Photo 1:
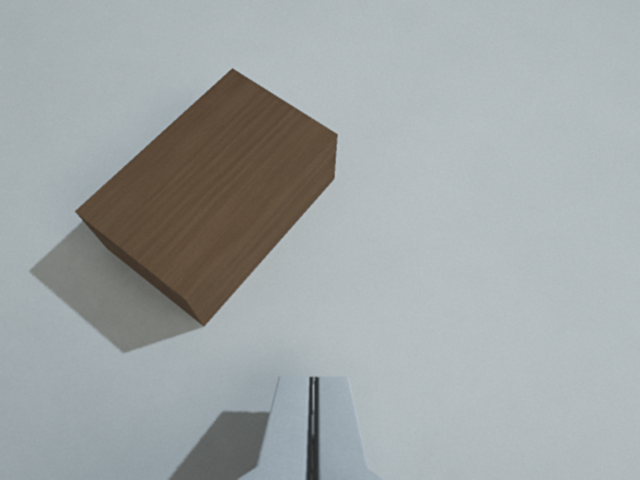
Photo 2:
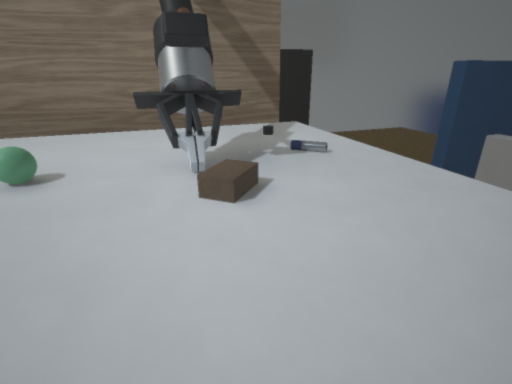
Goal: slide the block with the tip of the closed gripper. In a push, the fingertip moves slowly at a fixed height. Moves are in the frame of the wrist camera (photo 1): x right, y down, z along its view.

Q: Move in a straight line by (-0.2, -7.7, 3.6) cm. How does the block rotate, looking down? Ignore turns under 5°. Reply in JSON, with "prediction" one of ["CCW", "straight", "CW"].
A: {"prediction": "CCW"}

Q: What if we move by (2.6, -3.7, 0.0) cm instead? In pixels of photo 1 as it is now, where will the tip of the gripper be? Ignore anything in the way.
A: (431, 248)
